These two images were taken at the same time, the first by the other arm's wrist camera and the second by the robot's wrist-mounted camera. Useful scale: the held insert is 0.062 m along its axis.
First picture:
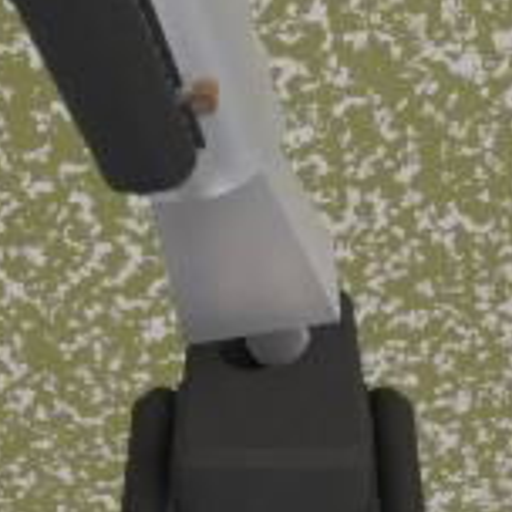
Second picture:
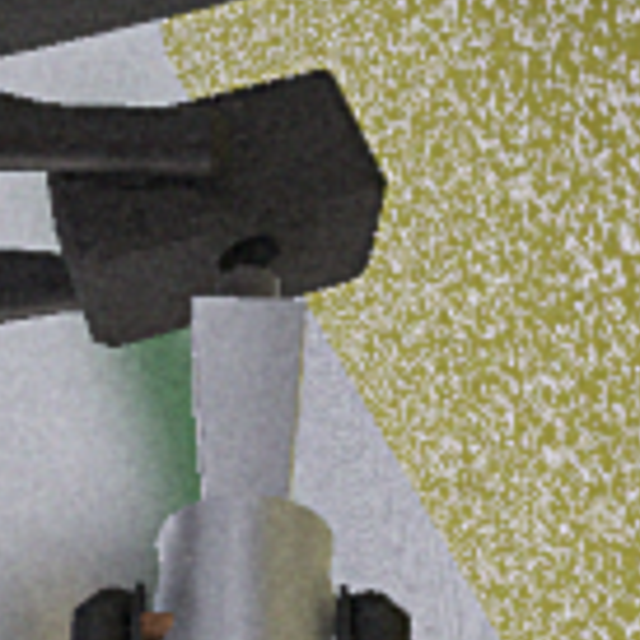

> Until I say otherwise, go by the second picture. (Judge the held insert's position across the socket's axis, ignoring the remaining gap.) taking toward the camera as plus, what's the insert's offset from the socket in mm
-3.1 mm
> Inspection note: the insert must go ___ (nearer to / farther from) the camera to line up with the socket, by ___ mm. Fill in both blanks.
Nearer to, 3.1 mm
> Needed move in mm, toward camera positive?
3.1 mm
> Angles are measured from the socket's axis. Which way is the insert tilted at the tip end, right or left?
Right
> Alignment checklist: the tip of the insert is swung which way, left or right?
right
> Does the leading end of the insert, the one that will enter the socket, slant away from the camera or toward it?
away
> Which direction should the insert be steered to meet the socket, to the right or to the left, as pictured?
It should be steered to the right.
